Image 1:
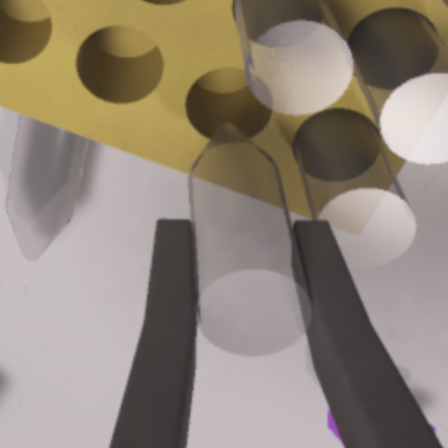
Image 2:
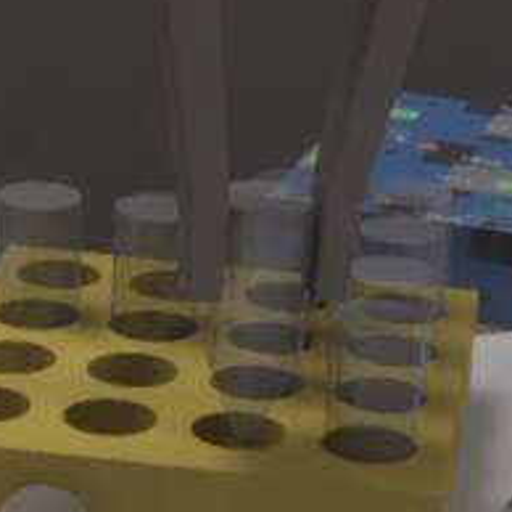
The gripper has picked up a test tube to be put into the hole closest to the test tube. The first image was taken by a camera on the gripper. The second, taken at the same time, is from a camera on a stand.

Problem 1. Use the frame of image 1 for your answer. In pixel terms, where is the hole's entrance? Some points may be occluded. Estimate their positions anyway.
(228, 105)
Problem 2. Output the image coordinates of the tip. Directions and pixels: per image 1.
(227, 132)
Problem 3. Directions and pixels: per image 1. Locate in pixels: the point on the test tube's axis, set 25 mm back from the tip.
(237, 205)
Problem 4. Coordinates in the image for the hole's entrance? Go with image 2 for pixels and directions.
(238, 430)
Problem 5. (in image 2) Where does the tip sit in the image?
(244, 433)
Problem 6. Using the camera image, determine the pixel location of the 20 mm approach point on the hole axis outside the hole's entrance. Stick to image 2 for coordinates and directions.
(244, 341)
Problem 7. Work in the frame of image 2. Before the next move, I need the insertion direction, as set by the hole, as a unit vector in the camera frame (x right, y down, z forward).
[-0.04, 0.93, 0.37]
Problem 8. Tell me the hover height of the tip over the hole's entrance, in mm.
1.9 mm
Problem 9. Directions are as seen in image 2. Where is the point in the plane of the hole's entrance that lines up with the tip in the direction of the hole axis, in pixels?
(244, 441)
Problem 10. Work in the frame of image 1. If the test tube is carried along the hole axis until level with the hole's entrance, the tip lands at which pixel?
(226, 127)
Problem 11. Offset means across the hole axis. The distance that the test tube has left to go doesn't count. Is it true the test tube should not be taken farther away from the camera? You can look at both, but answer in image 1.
Yes
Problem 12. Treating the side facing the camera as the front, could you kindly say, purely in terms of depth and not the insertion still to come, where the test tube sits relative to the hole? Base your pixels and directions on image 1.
Behind it
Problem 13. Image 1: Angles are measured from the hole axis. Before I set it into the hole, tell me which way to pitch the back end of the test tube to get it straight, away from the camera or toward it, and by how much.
Toward the camera by 1.8°
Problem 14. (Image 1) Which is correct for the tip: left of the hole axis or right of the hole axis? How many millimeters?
left, 1.1 mm
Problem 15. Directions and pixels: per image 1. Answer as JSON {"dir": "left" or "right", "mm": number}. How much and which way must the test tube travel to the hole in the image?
{"dir": "right", "mm": 1.1}
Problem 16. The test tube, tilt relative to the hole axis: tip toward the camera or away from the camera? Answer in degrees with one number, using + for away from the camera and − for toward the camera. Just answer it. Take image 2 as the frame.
1.2
